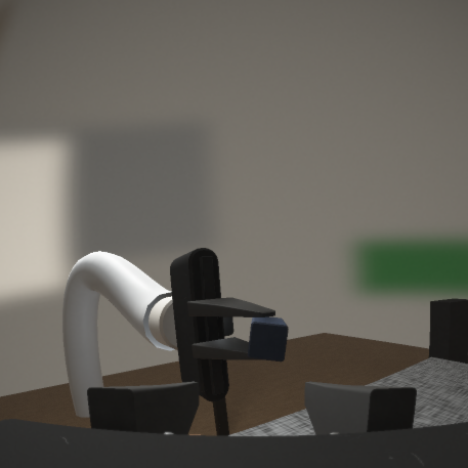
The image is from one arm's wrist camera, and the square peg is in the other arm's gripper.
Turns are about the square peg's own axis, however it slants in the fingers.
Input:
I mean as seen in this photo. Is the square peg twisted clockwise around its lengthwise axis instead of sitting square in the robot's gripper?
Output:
Yes

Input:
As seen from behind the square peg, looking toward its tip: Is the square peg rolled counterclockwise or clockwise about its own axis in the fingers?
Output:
Counterclockwise

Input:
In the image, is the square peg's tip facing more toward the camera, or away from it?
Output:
Toward
